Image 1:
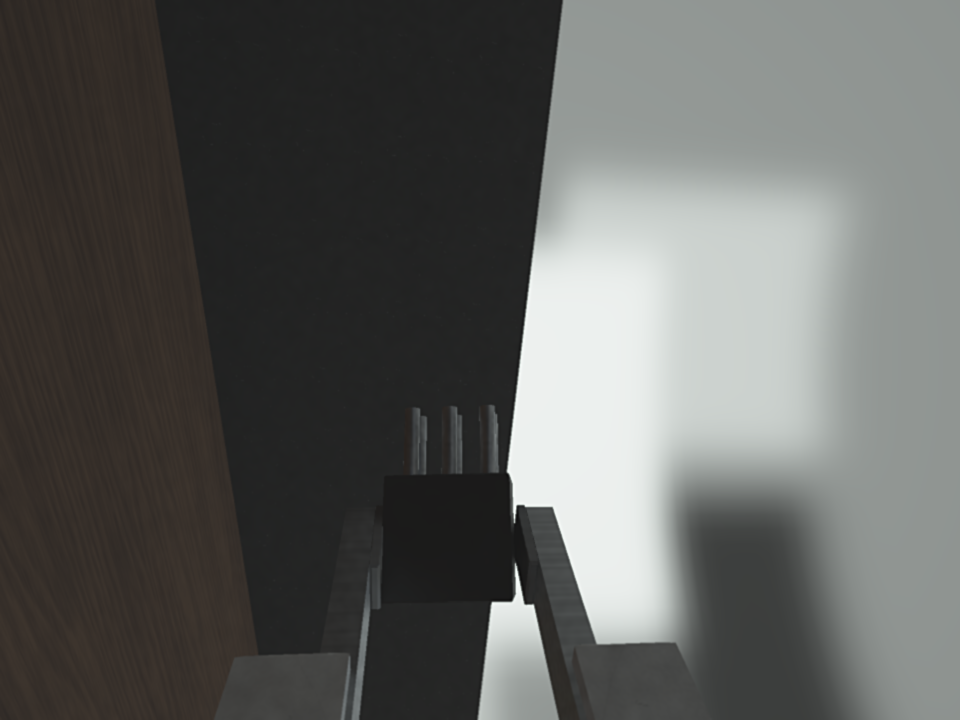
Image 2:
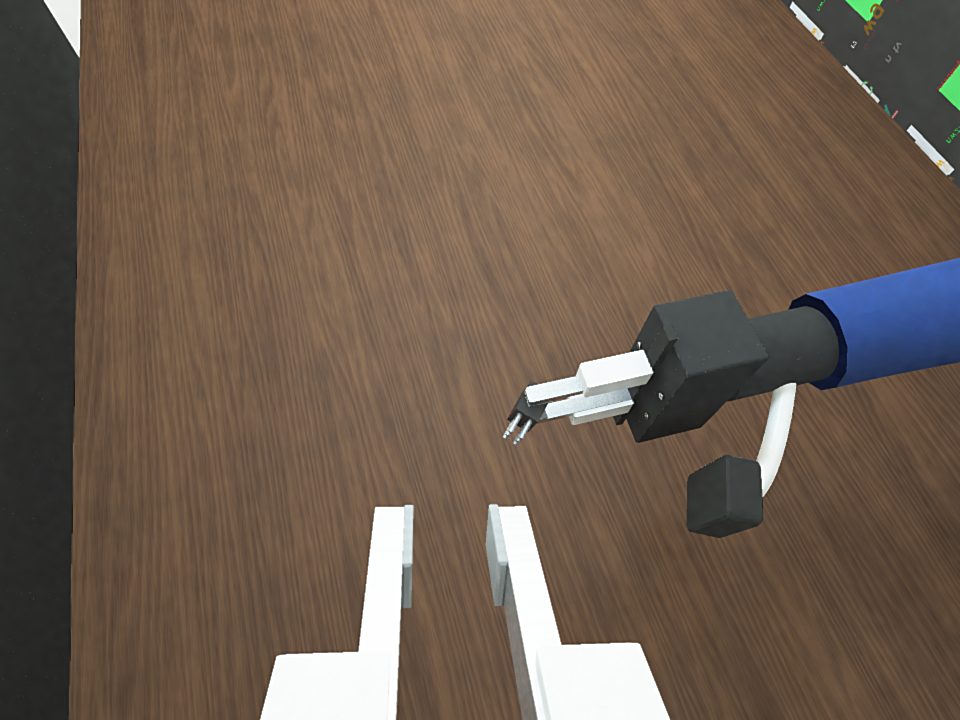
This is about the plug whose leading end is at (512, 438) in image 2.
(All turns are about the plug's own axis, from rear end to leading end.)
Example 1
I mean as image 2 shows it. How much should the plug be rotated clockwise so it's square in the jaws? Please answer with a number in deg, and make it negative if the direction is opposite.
-12
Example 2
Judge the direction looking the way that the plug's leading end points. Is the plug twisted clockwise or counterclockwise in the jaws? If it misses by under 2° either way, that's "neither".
Counterclockwise
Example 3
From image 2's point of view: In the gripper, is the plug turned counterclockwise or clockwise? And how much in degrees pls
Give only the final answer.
12° clockwise
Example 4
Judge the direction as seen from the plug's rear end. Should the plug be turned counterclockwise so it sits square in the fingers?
No
